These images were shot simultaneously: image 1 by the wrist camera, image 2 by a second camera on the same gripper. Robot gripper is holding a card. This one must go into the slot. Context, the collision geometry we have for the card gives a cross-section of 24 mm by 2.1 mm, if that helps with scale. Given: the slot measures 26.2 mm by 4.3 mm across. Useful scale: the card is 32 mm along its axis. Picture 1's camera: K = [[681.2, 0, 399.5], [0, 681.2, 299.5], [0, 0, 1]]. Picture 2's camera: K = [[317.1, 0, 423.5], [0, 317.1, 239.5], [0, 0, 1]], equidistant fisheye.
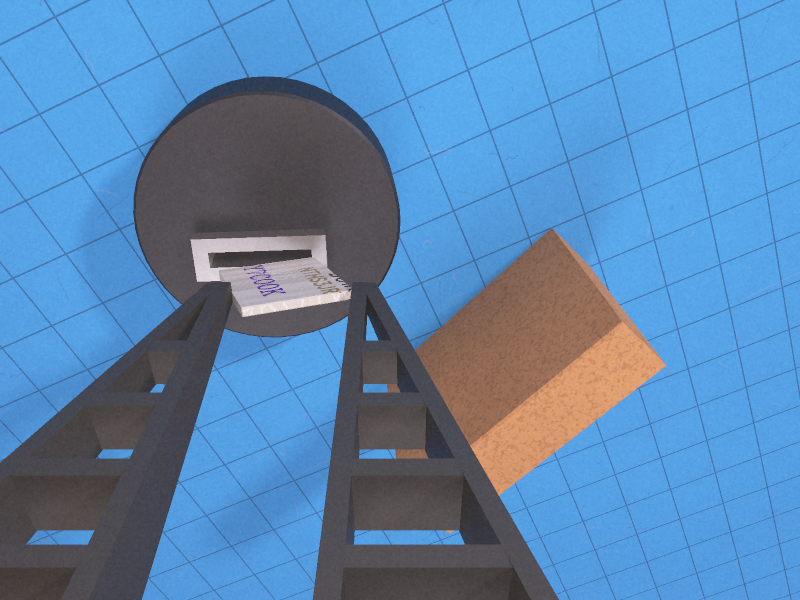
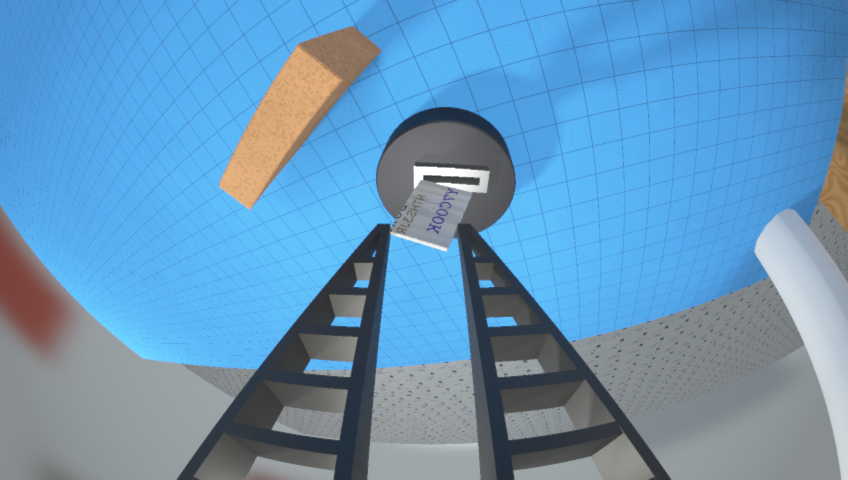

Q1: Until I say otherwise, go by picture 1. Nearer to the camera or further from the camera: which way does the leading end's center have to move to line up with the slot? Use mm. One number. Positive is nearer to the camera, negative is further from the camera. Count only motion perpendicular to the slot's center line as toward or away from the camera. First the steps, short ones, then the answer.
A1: Picture 1: leading end at (267, 267), slot at (260, 258)
Picture 2: leading end at (445, 187), slot at (451, 179)
Let g be the gap along the axis, d the offset away from picture 1's camera, and s the offset to the right in picture 1
s ≈ 2.1 mm
In picture 1 it looks 1.7 mm out along the axis: 0.43 g + 0.9 d - 0.01 s = 1.7
In picture 2 it looks 3.3 mm out along the axis: 0.52 g - 0.82 d - 0.24 s = 3.3
Solving: g = 5.9 mm, d = -0.9 mm
Final answer: -0.9

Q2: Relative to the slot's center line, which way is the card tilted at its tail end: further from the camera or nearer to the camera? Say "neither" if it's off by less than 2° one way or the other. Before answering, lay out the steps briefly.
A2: Leading end at (267, 267)
30 mm back along its center line: (297, 300)
If it were straight, that would be at (256, 328)
The difference has a component of 30.5 px nearer to the camera
At about 4.12 px/mm, that's 30.5 / 4.12 = 7.4 mm
Its tail end leans asin(7.4 / 30) = 14° that way, so its leading end points further from the camera
Final answer: Nearer

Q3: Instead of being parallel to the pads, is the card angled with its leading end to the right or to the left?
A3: Left

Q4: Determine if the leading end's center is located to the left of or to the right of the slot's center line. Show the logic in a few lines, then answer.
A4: Leading end at (267, 267), slot at (260, 258)
Gap along the axis ≈ 5.9 mm
Pushed straight in, it lands at (269, 257)
Its miss has a component of 8.5 px to the right
Scale that way ≈ 3.96 px/mm
Offset = 8.5 / 3.96 = 2.1 mm
Final answer: Right

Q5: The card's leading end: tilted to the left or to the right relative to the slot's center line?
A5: Left

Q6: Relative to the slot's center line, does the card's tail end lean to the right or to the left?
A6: Right
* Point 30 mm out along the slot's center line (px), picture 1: (248, 316)
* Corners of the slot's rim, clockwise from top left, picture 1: (207, 252), (311, 249), (312, 264), (210, 268)
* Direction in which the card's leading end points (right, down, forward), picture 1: [-0.38, -0.28, 0.88]
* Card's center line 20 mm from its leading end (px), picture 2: (429, 218)
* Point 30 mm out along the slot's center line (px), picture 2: (449, 221)
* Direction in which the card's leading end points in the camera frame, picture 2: [0.38, -0.74, 0.55]
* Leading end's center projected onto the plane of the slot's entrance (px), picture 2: (446, 180)
